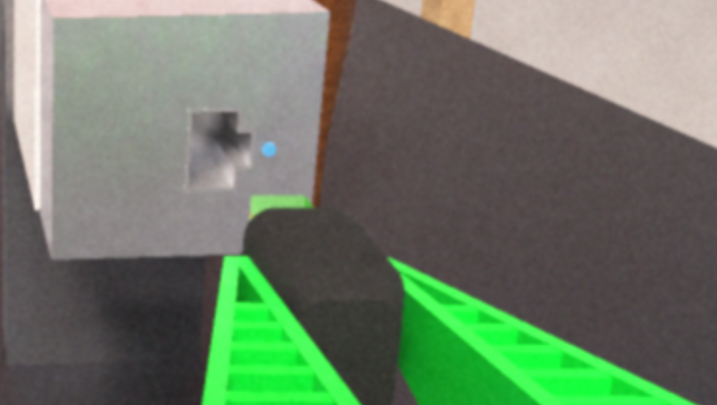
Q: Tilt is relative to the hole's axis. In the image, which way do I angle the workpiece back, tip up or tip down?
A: Tip up
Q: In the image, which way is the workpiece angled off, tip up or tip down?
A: Tip down
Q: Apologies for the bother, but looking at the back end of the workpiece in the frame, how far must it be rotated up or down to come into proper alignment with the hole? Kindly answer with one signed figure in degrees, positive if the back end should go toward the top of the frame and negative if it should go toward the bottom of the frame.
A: -3.9°
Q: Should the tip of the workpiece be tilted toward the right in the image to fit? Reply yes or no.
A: no
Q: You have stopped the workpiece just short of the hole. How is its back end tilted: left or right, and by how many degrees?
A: Left, 4.7°
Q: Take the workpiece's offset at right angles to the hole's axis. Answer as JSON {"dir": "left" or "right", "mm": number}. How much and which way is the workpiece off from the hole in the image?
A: {"dir": "right", "mm": 0.7}
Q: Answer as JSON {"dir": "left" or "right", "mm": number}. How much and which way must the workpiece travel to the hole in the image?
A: {"dir": "left", "mm": 0.7}
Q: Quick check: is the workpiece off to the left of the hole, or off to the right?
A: It's off to the right.
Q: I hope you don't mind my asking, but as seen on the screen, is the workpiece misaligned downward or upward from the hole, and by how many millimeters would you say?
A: Downward, 1.1 mm
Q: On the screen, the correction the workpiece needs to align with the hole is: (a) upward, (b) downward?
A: (a) upward
